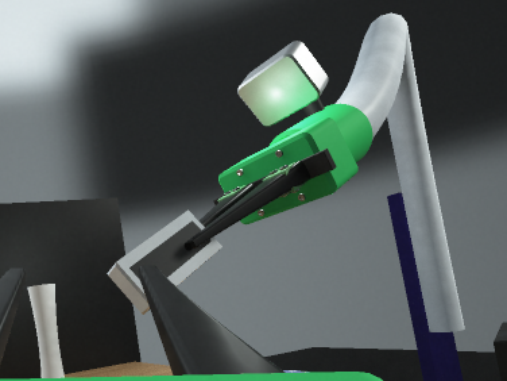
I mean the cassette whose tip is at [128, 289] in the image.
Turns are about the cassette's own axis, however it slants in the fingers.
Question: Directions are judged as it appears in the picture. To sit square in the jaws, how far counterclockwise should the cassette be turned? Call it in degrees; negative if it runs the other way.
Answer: -18
